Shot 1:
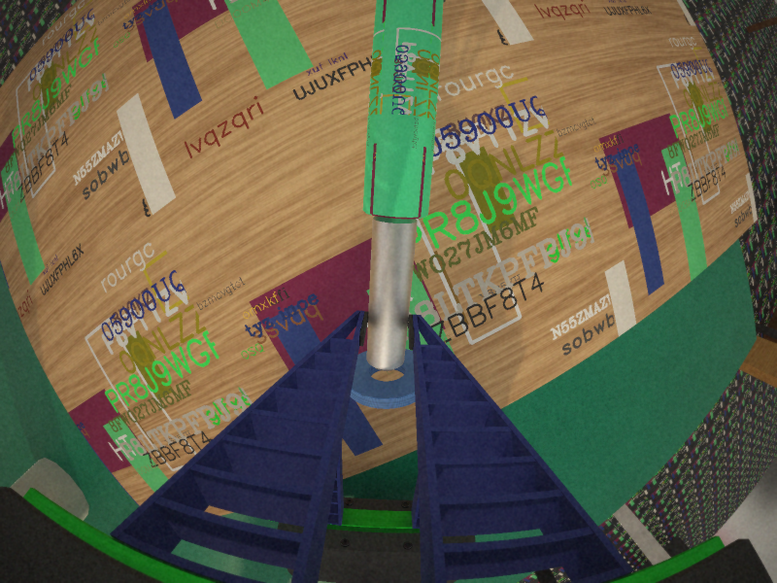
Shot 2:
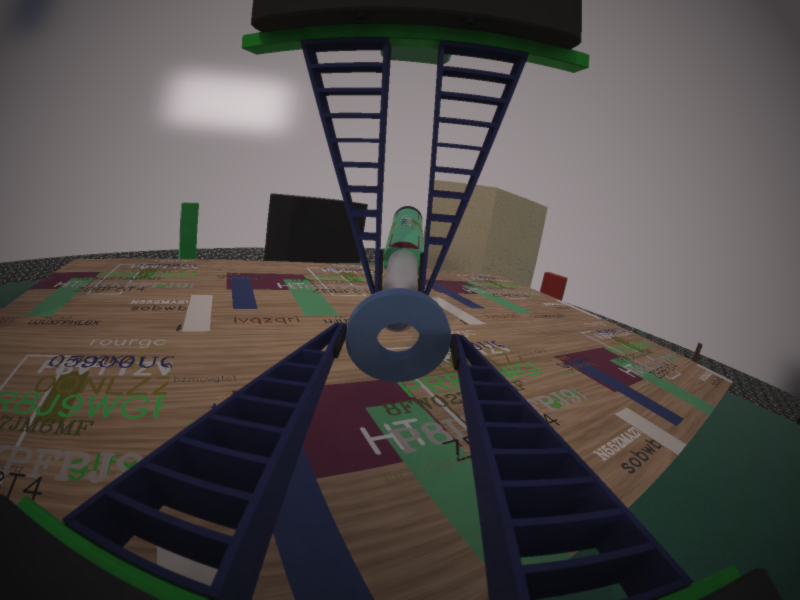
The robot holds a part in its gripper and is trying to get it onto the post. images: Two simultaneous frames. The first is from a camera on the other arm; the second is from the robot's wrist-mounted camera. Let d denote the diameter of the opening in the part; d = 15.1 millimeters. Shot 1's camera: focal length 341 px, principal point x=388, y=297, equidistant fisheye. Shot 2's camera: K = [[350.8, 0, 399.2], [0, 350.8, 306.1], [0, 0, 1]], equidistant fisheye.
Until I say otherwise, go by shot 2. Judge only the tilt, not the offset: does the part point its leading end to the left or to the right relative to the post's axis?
Left
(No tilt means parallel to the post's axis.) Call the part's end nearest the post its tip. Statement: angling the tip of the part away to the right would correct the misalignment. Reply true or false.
true
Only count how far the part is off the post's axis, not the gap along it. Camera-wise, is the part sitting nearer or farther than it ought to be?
farther
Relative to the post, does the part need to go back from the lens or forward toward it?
Forward toward the lens, 3 mm.
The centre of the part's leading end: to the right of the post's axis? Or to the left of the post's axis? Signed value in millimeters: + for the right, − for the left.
1
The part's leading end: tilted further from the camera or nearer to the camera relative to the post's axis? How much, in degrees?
0°
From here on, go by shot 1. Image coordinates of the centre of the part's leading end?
x=387, y=370
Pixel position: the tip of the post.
x=385, y=363
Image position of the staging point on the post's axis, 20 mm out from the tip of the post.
x=382, y=401
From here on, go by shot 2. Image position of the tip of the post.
x=396, y=318
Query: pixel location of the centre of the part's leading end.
x=398, y=334
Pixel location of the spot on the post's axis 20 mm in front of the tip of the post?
x=392, y=349
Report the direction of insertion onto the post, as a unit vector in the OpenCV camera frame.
[0.05, -0.47, 0.88]
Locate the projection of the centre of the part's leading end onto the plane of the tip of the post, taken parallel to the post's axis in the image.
x=398, y=325
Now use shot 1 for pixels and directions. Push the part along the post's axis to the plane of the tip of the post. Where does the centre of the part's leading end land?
x=388, y=358
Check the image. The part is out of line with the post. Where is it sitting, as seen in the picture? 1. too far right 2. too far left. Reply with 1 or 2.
1
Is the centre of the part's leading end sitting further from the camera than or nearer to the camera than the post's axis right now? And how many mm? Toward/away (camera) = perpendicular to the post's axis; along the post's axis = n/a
Further, 3 mm
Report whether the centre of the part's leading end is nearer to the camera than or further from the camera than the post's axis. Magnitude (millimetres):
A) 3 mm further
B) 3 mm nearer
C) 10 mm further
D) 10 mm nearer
A
